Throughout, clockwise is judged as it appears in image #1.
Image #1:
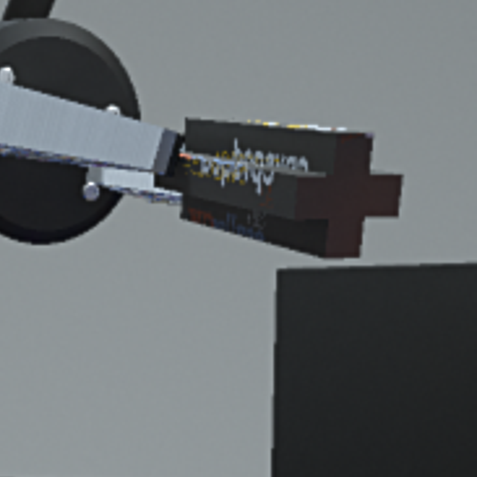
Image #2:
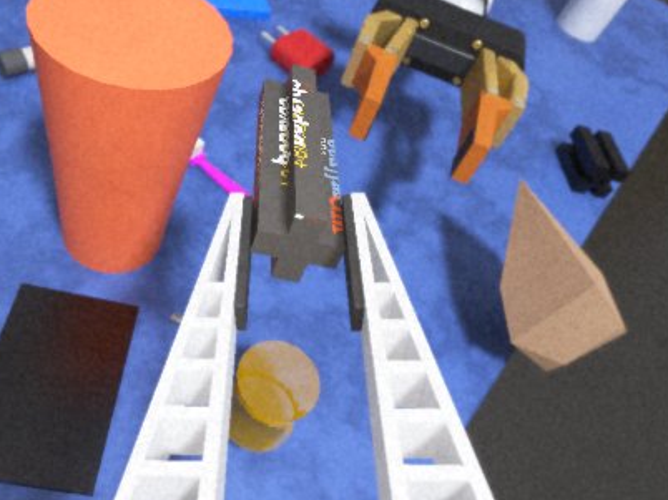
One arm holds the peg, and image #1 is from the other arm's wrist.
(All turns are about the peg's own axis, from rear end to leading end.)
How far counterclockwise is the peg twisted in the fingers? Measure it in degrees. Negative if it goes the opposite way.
16.5
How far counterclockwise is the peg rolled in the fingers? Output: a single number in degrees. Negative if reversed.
16.5
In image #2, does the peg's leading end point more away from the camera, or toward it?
Away
